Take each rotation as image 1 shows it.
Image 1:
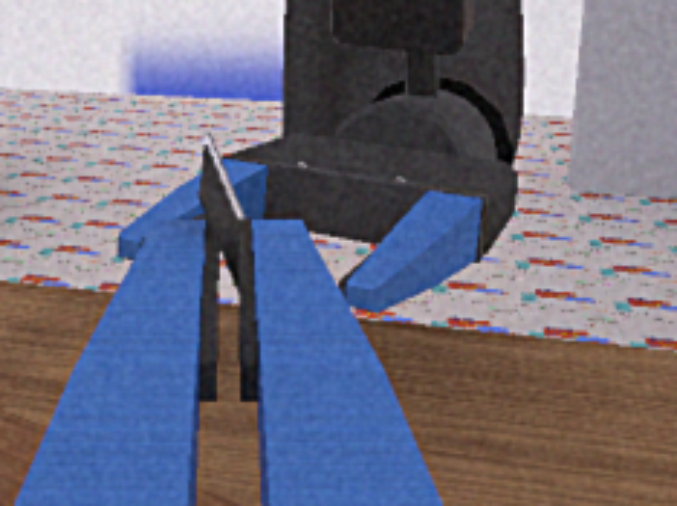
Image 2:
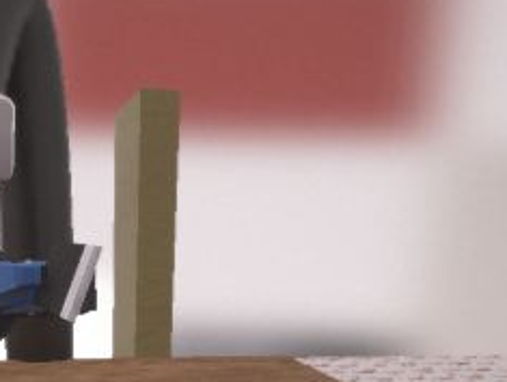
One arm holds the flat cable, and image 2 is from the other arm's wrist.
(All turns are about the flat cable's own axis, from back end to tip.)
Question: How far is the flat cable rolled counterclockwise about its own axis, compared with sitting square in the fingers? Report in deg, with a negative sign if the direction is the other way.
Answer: +21

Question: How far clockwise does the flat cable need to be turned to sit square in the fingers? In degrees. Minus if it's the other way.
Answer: +21

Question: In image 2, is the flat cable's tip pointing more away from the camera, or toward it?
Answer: toward
